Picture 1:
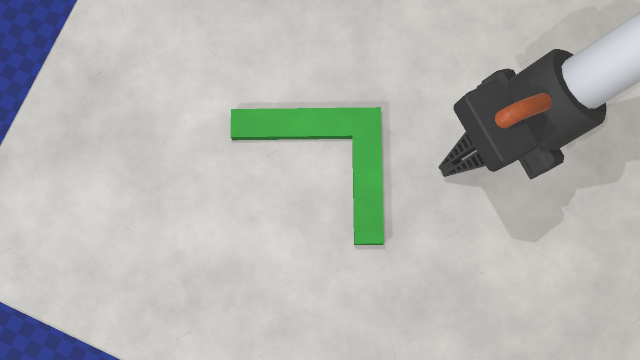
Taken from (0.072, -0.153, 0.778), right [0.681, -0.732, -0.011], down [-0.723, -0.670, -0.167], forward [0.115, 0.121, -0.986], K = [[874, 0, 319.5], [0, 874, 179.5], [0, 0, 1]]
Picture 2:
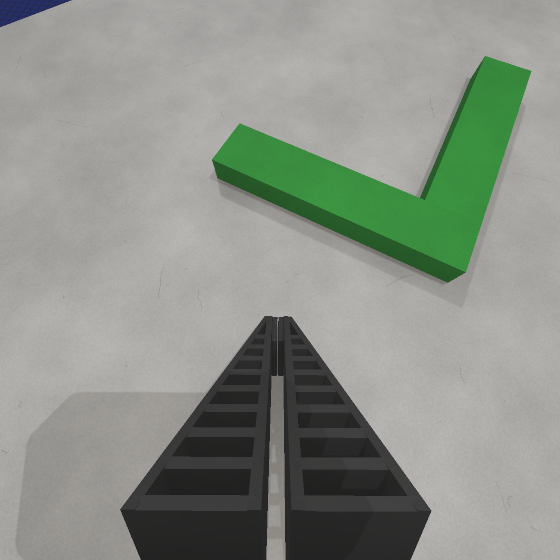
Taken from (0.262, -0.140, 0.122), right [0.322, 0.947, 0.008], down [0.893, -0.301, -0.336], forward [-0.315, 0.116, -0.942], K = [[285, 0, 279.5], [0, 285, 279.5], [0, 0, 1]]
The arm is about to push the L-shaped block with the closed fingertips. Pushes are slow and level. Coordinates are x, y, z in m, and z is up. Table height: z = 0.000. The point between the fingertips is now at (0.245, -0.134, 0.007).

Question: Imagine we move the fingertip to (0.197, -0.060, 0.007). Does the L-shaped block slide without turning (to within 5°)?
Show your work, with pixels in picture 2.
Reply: The push goes from (277, 333) to (392, 189).
In picture 2, it goes mostly up.
The center of mass is at (405, 169).
The push's line passes through the center of mass.
Pushing up, through the center of mass, slides it with almost no turn.
Answer: Yes
